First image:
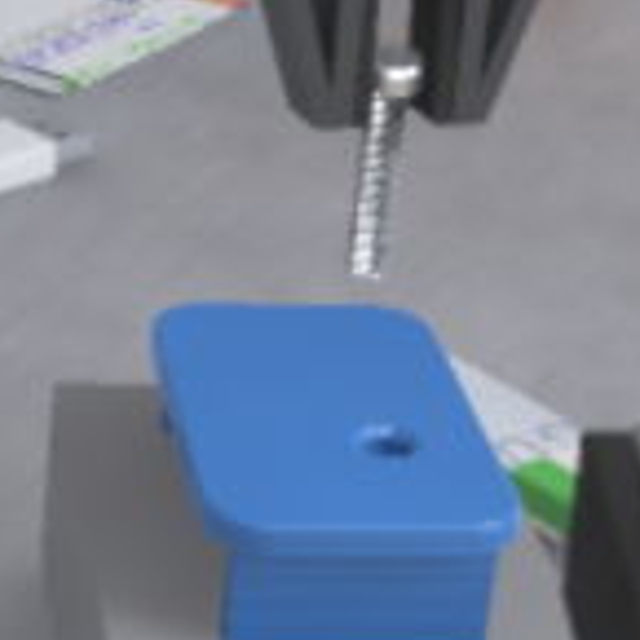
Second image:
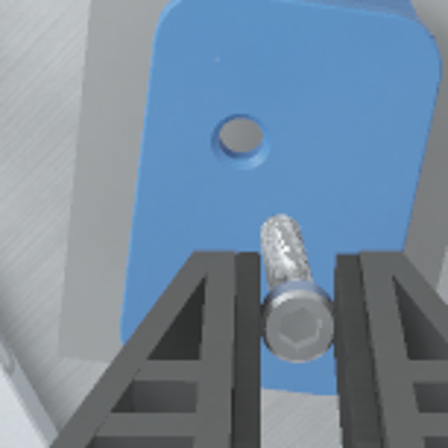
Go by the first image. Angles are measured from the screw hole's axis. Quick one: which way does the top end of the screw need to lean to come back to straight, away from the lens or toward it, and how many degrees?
Away from the lens, 9°
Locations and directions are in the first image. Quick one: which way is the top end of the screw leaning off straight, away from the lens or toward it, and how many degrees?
Toward the lens, 9°
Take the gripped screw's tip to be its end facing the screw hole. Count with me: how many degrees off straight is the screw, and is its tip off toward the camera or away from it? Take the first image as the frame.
9 degrees, away from the camera.
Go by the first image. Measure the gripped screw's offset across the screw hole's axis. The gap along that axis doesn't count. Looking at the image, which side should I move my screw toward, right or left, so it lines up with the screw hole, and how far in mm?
Right, 5 mm
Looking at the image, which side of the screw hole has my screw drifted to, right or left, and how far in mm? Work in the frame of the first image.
Left, 5 mm
